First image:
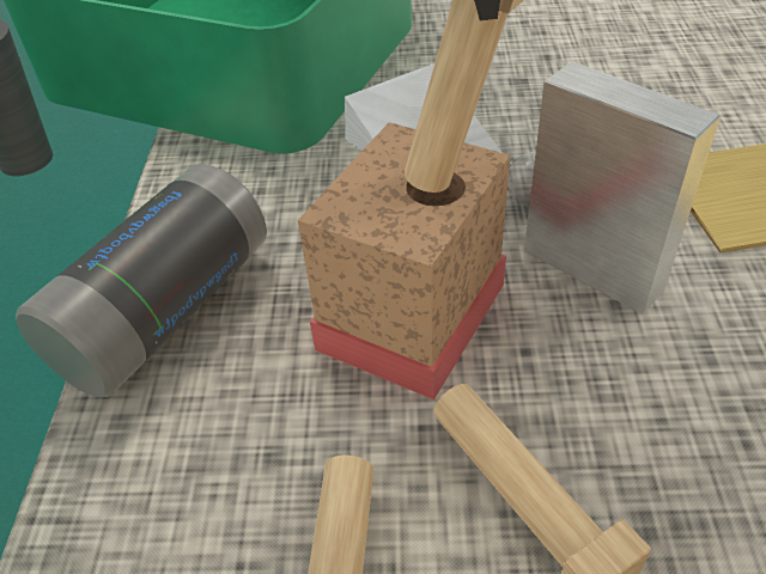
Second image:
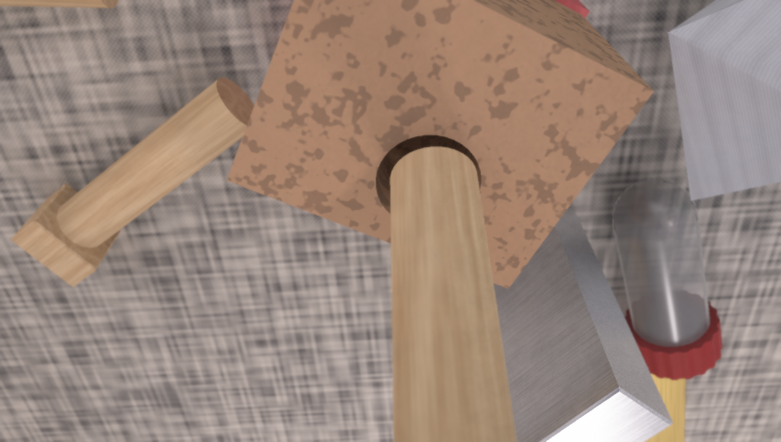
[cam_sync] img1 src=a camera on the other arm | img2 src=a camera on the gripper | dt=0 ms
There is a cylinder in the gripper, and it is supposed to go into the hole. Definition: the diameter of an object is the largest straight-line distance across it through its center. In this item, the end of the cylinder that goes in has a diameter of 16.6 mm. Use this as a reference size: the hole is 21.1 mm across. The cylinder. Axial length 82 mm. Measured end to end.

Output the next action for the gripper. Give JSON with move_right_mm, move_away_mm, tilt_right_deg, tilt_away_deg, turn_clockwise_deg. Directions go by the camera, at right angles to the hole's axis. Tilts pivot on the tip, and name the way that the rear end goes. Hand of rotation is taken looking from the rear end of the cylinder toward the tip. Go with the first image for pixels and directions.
{"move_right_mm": 2.9, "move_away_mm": -0.8, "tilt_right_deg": -14, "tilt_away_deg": 0, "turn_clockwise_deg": 0}

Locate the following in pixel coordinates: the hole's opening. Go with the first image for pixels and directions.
(435, 186)

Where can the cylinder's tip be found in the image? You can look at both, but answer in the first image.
(427, 176)

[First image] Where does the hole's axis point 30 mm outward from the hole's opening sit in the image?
(435, 114)

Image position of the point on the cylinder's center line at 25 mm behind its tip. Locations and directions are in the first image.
(445, 117)

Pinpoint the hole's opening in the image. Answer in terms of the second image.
(428, 183)

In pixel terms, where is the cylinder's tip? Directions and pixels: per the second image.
(433, 179)

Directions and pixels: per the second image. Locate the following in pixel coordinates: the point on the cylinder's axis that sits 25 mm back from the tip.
(442, 285)

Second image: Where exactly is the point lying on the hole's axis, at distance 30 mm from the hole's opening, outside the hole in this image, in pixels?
(437, 276)

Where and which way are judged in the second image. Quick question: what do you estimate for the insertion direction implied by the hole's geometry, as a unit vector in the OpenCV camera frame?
[0.00, -0.55, 0.84]

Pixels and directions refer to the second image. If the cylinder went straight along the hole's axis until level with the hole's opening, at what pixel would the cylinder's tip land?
(432, 169)

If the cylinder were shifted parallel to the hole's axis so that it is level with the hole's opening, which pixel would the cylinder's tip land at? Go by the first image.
(427, 185)

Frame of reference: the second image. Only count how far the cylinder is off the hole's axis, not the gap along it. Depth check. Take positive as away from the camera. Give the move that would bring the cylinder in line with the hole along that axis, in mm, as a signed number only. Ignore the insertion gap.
+2.8

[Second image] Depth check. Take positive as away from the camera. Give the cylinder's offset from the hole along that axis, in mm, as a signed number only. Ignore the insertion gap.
-2.8
